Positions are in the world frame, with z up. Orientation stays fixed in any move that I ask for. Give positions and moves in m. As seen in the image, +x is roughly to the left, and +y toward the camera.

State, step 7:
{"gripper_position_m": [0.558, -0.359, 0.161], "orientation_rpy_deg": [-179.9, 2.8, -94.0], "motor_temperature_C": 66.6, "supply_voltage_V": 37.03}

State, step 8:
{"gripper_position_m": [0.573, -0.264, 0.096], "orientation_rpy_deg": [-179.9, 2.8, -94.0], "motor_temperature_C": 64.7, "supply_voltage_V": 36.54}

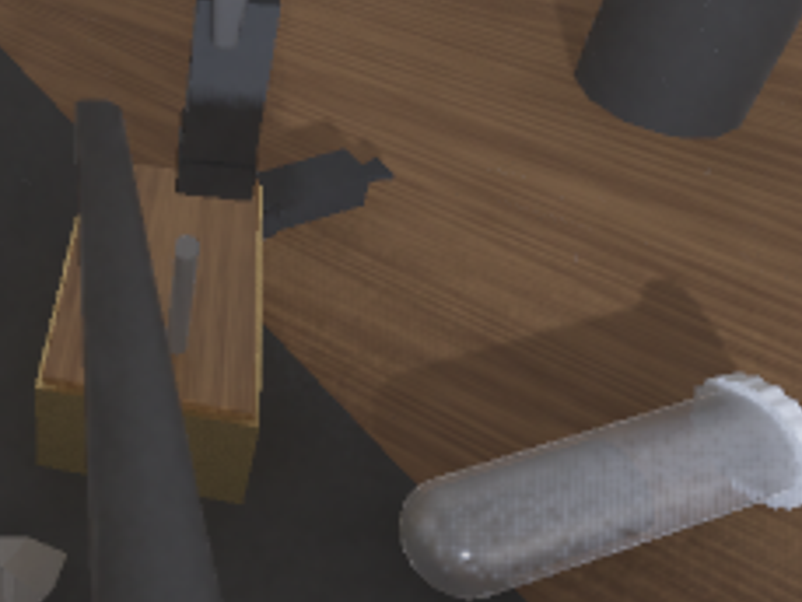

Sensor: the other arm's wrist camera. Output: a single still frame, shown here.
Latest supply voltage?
36.54 V
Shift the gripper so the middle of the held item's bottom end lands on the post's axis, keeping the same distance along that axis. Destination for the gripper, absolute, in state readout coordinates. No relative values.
[0.577, -0.264, 0.096]
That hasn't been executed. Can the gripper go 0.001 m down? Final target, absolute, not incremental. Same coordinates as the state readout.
[0.573, -0.264, 0.095]
